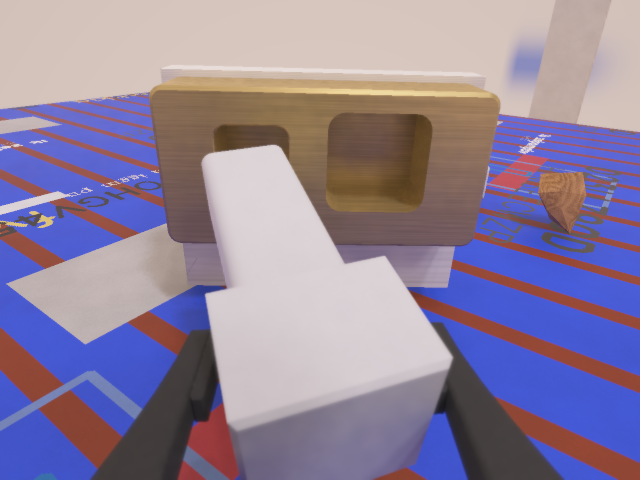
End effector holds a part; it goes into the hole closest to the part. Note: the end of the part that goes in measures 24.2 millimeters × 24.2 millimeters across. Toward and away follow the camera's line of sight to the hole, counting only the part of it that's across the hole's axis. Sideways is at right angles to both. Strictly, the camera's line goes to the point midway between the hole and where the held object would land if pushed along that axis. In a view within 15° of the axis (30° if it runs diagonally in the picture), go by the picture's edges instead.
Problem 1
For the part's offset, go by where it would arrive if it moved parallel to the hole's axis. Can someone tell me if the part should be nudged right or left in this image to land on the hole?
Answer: It should be nudged left.
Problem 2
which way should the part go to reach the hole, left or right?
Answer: left
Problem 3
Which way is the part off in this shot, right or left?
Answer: It's off to the right.
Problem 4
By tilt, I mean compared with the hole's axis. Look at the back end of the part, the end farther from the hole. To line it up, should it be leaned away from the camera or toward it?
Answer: Toward it
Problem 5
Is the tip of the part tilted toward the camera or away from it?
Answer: toward
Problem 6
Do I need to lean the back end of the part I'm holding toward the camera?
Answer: Yes.
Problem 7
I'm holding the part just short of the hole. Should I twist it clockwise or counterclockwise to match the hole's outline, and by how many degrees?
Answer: Clockwise, 3 degrees.
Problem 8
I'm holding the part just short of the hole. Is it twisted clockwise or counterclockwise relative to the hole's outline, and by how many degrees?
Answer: Counterclockwise, 3 degrees.
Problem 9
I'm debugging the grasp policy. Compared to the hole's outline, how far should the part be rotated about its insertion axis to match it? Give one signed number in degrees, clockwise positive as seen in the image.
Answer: 3°
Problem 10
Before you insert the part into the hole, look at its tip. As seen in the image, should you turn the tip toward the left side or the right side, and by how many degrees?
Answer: The right side, 21 degrees
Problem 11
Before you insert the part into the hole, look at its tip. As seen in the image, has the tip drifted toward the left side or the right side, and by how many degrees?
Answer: The left side, 21 degrees
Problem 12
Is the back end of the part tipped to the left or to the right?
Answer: right
